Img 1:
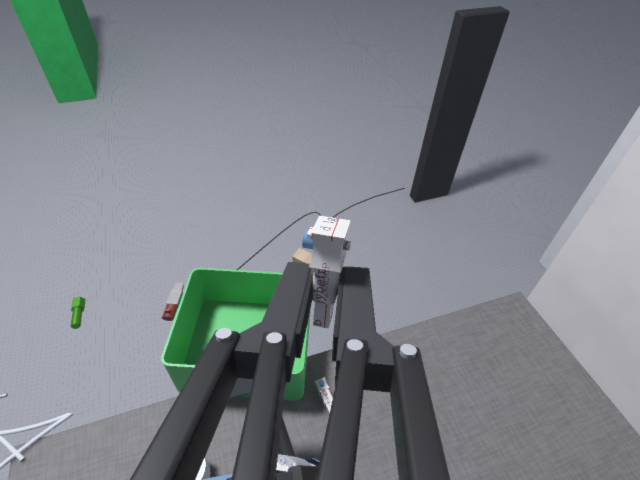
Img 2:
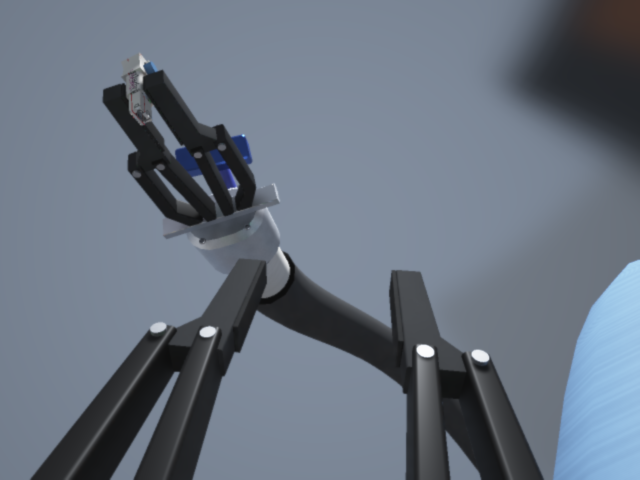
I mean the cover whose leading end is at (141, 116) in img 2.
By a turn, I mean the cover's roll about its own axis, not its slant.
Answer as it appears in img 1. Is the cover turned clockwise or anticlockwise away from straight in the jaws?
Clockwise
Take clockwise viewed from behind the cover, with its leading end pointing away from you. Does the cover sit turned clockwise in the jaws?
Yes
